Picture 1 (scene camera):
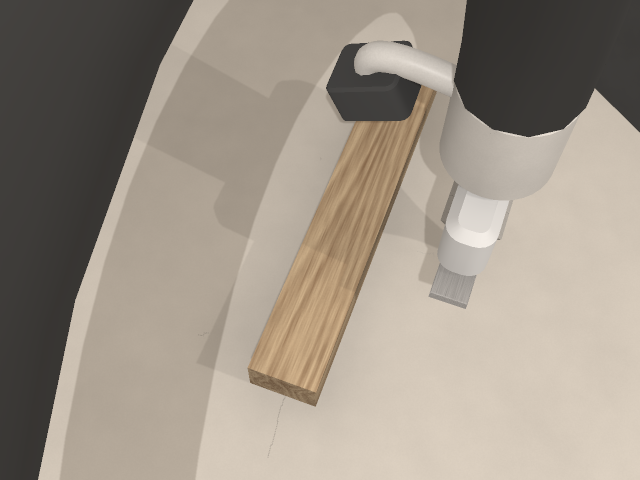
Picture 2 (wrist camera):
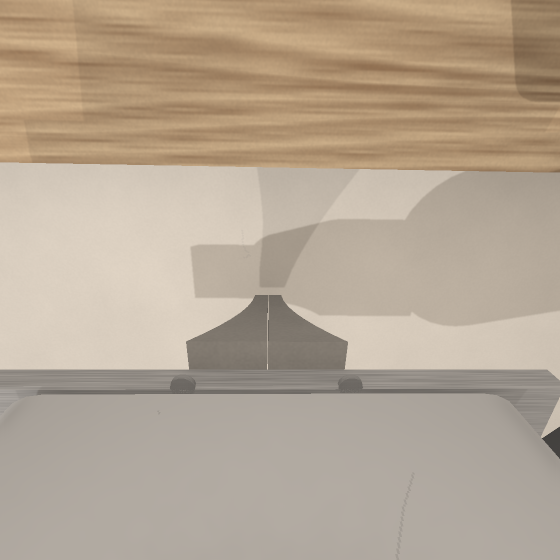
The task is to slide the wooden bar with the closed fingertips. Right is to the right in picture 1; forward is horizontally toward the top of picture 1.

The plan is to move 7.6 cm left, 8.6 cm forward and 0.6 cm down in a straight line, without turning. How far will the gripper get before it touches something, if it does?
About 4.6 cm
